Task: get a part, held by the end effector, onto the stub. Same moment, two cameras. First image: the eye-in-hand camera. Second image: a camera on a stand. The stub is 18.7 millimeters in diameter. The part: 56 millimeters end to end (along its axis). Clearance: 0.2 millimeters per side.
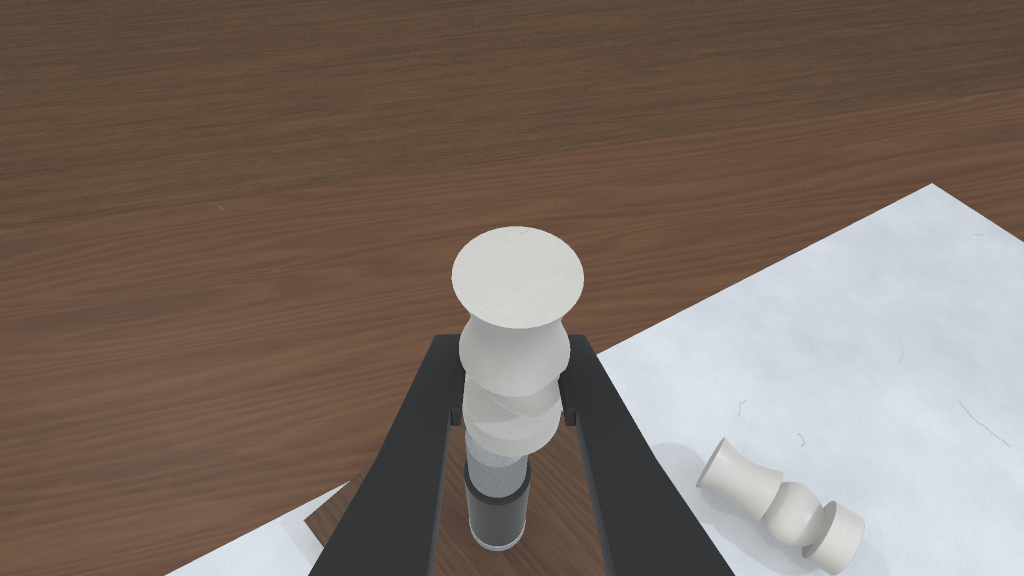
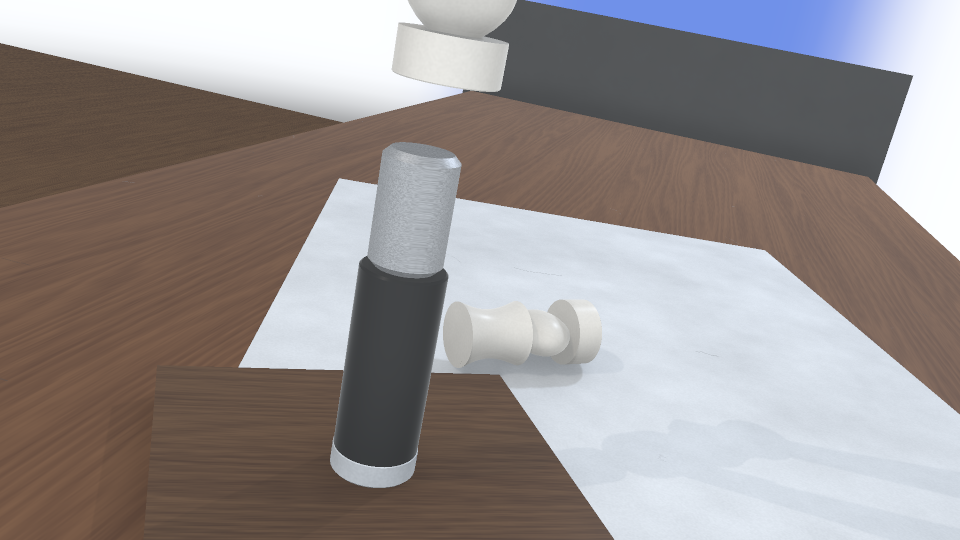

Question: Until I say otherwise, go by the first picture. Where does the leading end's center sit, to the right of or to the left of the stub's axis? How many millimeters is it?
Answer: Right, 4 mm

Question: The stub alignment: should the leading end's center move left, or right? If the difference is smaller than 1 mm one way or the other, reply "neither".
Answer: Left

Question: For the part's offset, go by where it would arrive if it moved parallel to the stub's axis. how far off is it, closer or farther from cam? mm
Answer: closer, 1 mm

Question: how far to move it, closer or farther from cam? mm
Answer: farther, 1 mm

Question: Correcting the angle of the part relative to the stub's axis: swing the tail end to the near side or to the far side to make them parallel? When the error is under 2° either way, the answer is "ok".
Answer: ok

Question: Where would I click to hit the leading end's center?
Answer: x=511, y=410

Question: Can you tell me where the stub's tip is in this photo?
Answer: x=497, y=433

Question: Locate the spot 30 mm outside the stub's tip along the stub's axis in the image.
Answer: x=497, y=381

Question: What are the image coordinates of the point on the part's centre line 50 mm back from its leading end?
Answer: x=516, y=294

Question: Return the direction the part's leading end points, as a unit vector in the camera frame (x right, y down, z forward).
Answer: [0.00, 0.63, 0.78]

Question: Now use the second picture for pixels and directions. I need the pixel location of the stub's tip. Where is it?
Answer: x=423, y=150

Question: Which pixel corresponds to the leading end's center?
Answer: x=446, y=80

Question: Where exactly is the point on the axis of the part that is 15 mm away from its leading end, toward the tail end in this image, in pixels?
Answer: x=457, y=13

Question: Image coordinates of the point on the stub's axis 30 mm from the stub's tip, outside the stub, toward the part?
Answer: x=444, y=18

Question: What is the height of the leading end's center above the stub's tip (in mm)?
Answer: 16 mm

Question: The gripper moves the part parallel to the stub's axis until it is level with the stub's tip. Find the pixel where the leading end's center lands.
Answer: x=434, y=149

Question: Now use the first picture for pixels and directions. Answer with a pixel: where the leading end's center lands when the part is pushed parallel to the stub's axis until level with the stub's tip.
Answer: x=510, y=436

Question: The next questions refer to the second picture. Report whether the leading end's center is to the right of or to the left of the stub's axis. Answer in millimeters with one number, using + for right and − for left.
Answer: 3

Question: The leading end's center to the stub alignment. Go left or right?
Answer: Left
